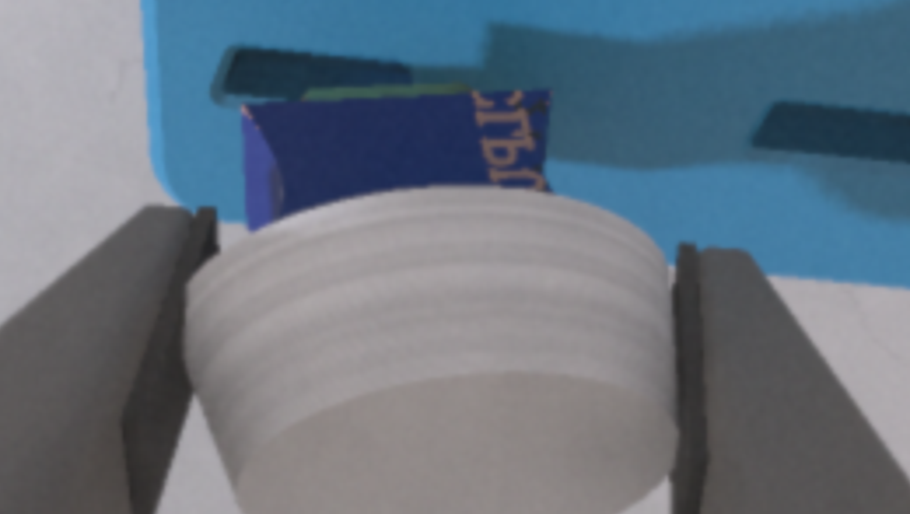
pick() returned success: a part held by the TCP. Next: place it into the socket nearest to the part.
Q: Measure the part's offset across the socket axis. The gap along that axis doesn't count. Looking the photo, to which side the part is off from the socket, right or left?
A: Right
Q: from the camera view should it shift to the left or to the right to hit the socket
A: to the left
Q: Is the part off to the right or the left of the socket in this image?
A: The right
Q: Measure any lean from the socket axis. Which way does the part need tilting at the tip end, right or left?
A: Right
